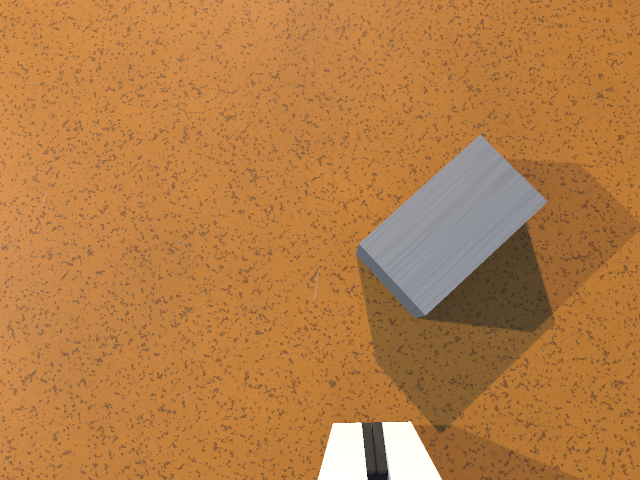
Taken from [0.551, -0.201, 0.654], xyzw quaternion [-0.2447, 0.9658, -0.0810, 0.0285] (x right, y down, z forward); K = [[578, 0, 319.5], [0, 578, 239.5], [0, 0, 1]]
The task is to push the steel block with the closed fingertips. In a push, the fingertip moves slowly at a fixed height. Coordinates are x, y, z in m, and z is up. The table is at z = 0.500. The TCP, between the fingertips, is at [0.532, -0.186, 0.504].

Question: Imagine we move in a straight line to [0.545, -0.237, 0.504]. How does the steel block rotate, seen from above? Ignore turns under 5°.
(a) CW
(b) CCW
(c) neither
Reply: a

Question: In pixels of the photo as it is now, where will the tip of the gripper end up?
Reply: [415, 227]

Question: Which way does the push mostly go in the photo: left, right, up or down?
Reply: up

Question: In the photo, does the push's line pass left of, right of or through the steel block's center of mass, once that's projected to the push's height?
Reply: Left of it

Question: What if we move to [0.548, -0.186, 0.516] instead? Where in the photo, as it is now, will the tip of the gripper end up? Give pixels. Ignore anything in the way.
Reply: [313, 402]
